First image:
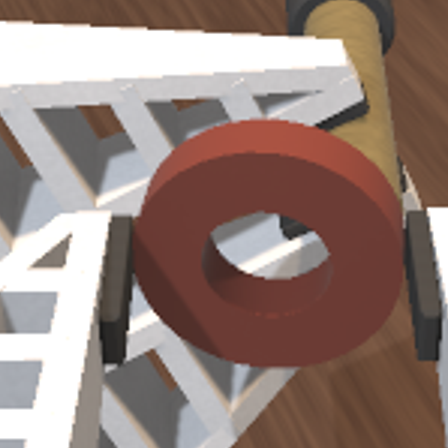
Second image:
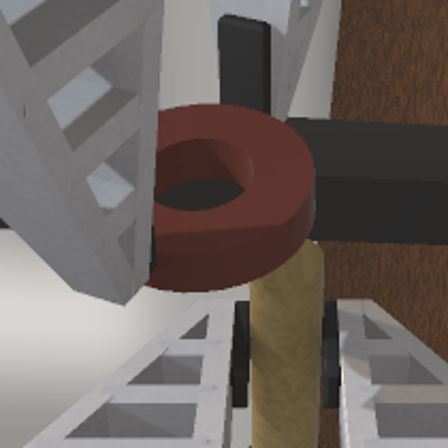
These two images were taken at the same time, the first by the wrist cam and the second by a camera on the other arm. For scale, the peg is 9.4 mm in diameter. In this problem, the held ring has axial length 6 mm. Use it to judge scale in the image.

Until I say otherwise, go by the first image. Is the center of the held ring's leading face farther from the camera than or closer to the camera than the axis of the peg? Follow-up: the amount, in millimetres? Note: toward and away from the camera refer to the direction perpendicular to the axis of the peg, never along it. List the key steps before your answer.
The first image: leading end at (272, 228), peg at (359, 213)
The second image: leading end at (202, 213), peg at (286, 257)
Let g be the gap along the axis, d the offset away from the first image's camera, and s the offset to the right in the first image
s ≈ -8.7 mm
In the first image it looks 0.6 mm out along the axis: 0.59 g + 0.8 d + 0.04 s = 0.6
In the second image it looks 4.9 mm out along the axis: 0.78 g - 0.22 d + 0.58 s = 4.9
Solving: g = 10.8 mm, d = -6.8 mm
Final answer: Closer, 6.8 mm
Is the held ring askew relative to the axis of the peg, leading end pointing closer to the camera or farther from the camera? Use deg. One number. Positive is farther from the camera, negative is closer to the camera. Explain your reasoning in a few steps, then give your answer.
Leading end at (272, 228)
10 mm back along its center line: (261, 294)
If it were straight, that would be at (273, 294)
The difference has a component of 0.8 px closer to the camera
At about 8.59 px/mm, that's 0.8 / 8.59 = 0.1 mm
Its back end leans asin(0.1 / 10) = 1° that way, so its leading end points farther from the camera
Final answer: +1
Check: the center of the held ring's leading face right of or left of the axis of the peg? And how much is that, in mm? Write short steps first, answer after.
Leading end at (272, 228), peg at (359, 213)
Gap along the axis ≈ 10.8 mm
Pushed straight on, it lands at (271, 164)
Its miss has a component of 84.3 px left
Scale that way ≈ 9.7 px/mm
Offset = 84.3 / 9.7 = 8.7 mm
Final answer: Left, 8.7 mm
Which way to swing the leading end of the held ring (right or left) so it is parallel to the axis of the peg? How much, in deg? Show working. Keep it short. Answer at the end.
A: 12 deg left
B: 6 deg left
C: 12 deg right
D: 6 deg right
Leading end at (272, 228)
10 mm back along its center line: (261, 294)
If it were straight, that would be at (273, 294)
The difference has a component of 12.6 px left
At about 11.04 px/mm, that's 12.6 / 11.04 = 1.1 mm
Its back end leans asin(1.1 / 10) = 6° that way, so its leading end points right
Final answer: B
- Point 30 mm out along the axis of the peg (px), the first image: (378, 416)
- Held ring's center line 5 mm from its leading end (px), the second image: (198, 179)
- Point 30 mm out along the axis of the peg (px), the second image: (288, 35)
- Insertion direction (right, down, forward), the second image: [-0.01, 0.79, 0.62]
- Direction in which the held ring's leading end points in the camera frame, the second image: [0.04, 0.72, 0.70]
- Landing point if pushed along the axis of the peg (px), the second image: (206, 287)
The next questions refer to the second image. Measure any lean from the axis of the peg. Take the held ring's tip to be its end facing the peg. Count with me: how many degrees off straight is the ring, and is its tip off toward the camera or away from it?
6 degrees, away from the camera.
